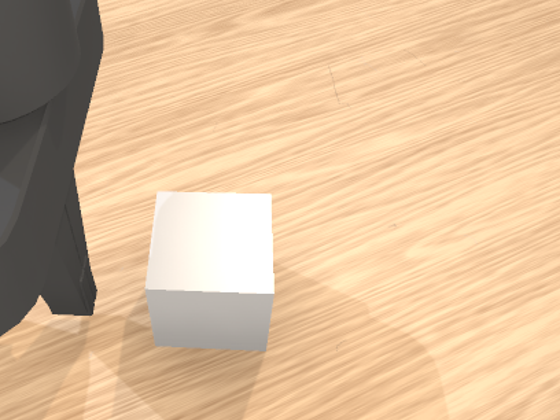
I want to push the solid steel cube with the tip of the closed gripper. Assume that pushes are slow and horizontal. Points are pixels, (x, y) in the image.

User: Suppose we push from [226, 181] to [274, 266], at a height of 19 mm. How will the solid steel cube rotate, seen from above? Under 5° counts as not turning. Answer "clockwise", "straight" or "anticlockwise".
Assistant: clockwise
